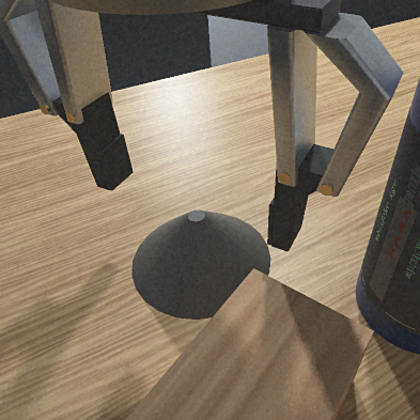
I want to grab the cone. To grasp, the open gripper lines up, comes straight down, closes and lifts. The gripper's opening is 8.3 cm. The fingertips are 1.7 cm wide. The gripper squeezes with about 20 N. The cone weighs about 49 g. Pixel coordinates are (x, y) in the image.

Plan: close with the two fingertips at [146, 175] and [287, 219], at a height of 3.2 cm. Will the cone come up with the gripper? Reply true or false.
false
